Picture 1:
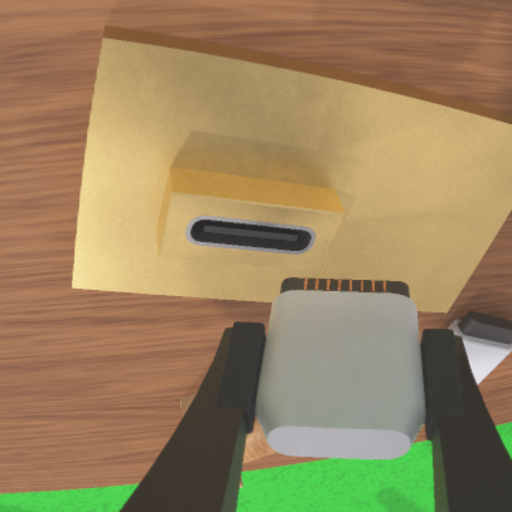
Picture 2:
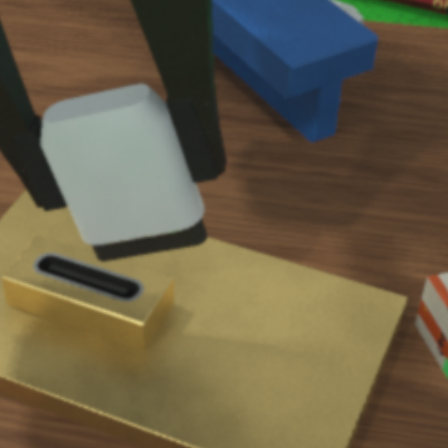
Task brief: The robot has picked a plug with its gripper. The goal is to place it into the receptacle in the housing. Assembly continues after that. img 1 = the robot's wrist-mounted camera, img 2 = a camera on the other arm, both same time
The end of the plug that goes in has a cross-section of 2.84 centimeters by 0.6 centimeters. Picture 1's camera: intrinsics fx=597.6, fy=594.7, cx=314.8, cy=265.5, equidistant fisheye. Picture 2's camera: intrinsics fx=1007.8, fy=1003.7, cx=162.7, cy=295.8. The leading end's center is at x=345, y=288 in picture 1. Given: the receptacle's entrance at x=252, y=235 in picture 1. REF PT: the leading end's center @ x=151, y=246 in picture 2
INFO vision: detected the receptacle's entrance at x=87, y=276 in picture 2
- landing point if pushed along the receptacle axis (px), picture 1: x=326, y=240
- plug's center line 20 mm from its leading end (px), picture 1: x=342, y=355
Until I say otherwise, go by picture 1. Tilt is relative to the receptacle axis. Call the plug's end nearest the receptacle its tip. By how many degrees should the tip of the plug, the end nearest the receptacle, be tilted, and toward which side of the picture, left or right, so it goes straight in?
16° to the left
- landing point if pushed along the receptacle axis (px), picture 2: x=153, y=294
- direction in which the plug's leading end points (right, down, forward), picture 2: [0.29, 0.74, 0.60]
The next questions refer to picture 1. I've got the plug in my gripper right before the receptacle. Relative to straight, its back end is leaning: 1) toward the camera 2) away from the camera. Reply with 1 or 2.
1
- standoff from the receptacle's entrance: 16.9 mm
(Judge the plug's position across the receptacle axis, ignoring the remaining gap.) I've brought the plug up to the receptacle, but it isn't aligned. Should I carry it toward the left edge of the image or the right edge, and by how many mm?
The left edge, 16.3 mm
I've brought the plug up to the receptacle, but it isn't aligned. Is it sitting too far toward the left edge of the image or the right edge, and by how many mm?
The right edge, 16.3 mm
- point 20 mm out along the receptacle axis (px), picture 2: x=82, y=219
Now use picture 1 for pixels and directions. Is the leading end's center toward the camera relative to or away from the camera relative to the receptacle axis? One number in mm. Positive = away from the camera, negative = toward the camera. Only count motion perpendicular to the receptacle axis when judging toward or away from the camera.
8.6
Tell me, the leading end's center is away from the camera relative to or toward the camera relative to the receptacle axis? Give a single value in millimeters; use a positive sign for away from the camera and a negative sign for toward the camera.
8.6
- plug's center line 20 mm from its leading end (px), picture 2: x=126, y=180
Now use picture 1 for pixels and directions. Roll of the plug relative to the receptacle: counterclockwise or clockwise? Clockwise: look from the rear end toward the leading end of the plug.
counterclockwise
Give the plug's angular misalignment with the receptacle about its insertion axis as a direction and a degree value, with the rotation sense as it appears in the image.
anticlockwise 19 deg
